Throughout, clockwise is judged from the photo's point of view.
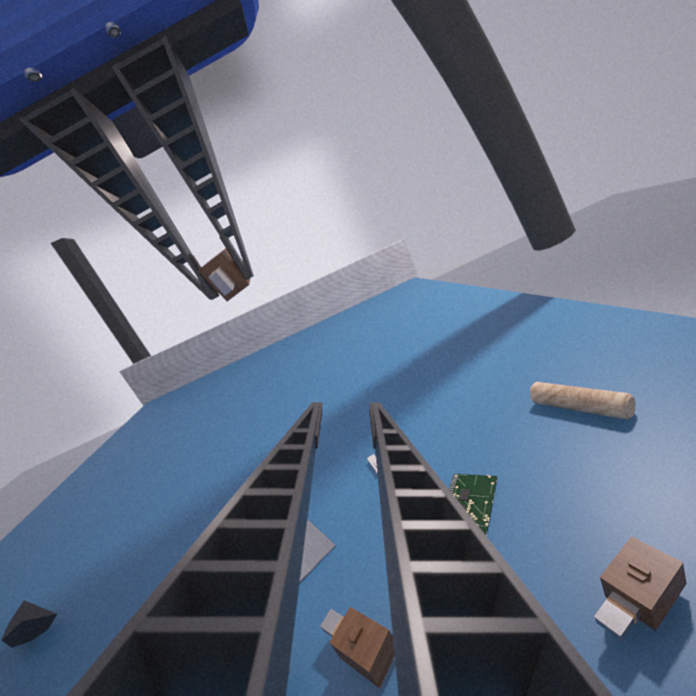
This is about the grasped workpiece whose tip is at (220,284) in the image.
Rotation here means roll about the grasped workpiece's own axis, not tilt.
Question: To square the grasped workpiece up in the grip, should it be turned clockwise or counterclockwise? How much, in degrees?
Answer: Clockwise, 7°

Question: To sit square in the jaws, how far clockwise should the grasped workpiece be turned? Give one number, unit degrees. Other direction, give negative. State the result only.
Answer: 7
